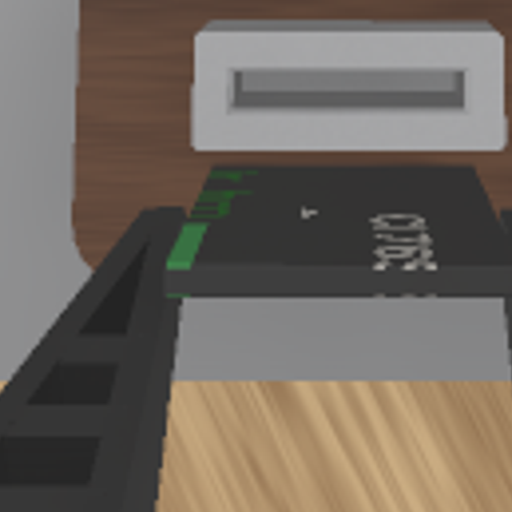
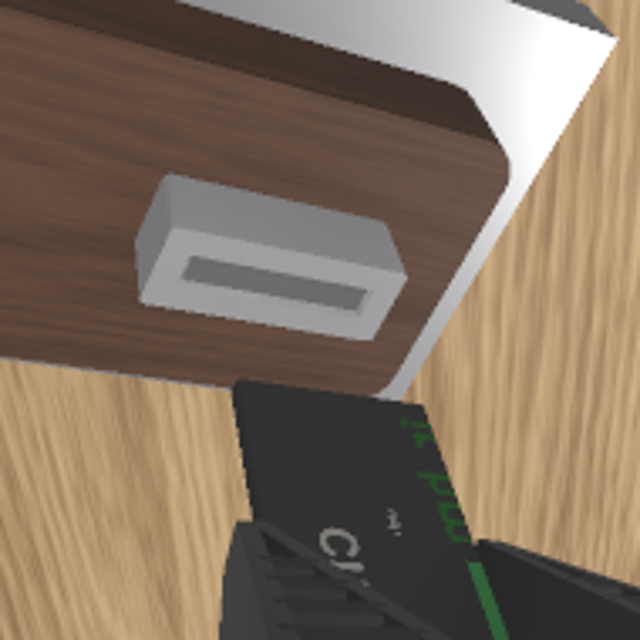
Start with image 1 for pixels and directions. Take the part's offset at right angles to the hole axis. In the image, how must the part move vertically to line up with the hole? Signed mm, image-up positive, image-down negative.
+4.0 mm
